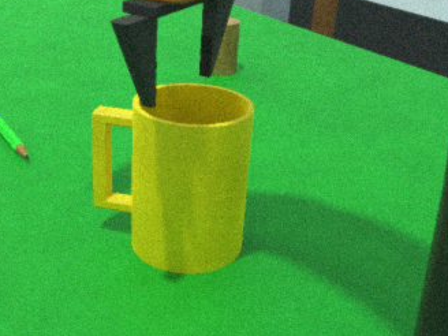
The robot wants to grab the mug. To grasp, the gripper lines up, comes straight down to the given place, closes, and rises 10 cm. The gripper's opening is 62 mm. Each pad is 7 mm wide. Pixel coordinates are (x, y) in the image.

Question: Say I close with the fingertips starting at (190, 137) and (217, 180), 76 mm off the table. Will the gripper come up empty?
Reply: No
